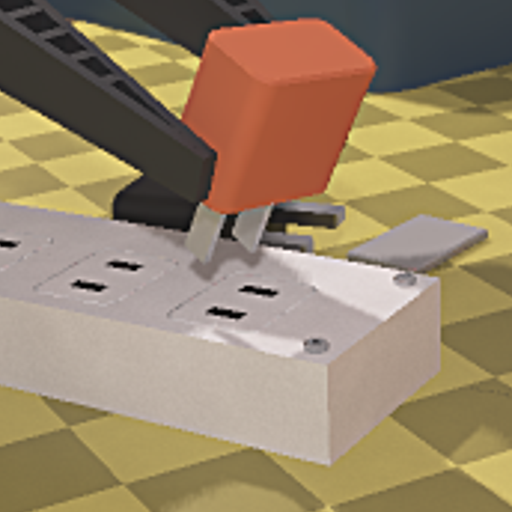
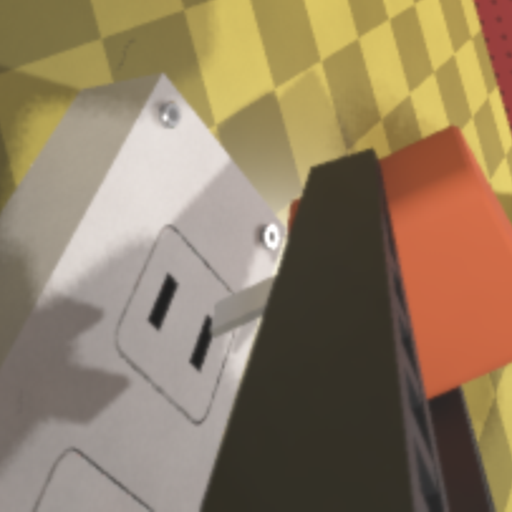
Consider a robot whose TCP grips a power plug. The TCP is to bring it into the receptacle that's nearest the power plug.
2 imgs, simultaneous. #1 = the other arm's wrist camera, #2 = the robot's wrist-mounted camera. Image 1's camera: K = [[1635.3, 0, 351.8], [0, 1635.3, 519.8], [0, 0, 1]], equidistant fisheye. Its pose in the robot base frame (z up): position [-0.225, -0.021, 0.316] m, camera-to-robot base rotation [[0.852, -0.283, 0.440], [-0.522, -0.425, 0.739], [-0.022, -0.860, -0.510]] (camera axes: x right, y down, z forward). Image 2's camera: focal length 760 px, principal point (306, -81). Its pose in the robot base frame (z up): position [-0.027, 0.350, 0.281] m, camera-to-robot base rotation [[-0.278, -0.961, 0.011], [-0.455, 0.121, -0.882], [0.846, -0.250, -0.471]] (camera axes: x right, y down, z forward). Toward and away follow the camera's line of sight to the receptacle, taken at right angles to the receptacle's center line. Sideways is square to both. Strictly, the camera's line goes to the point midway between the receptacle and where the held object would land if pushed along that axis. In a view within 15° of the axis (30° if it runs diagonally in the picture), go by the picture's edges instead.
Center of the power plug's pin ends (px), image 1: (219, 249)
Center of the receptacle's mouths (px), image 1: (242, 302)
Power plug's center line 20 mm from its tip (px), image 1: (249, 169)
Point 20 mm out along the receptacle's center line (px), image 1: (237, 210)
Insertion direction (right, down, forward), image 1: [0.02, 0.86, 0.51]
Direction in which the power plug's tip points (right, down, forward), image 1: [-0.34, 0.69, 0.65]
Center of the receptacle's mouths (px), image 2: (183, 322)
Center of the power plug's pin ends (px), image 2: (233, 351)
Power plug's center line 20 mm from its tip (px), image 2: (344, 300)
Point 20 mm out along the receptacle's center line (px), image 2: (281, 322)
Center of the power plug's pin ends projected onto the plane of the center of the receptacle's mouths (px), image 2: (178, 350)
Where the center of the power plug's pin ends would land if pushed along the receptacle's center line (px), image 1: (222, 300)
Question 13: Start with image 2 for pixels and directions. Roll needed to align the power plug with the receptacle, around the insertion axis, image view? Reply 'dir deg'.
ccw 16
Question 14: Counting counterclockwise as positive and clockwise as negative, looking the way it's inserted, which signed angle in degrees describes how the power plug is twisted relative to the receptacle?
-16°
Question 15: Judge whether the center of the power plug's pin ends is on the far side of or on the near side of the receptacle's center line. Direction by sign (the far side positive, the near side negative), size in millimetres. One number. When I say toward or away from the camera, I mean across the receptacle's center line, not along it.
-1
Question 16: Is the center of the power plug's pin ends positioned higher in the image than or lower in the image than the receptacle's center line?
Lower
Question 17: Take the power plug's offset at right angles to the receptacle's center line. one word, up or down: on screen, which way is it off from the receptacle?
down
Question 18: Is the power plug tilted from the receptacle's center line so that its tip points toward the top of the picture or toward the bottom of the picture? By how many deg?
21° down
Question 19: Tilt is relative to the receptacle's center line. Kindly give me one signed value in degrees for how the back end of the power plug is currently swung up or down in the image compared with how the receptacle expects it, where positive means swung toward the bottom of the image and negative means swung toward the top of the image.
-21°
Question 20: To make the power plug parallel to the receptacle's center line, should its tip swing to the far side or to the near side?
Far side
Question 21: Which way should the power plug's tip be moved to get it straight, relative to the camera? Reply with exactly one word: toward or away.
away
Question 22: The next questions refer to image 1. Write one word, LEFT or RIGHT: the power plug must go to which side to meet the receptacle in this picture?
RIGHT
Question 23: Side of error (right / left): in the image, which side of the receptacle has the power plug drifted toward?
Left
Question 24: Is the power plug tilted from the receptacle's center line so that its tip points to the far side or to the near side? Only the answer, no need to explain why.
Far side
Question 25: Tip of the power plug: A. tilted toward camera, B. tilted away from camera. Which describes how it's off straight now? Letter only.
B
